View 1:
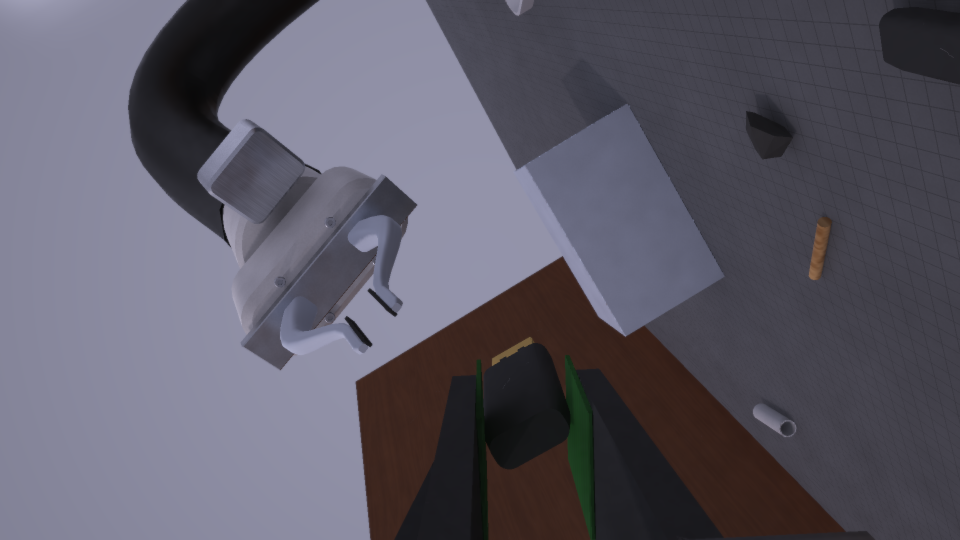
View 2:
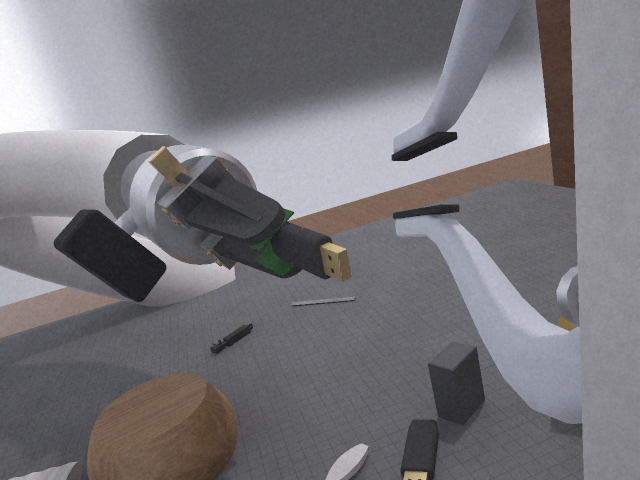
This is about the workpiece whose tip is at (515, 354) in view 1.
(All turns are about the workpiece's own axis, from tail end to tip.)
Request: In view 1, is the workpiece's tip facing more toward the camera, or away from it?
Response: away
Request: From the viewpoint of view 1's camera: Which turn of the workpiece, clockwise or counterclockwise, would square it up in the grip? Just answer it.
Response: clockwise
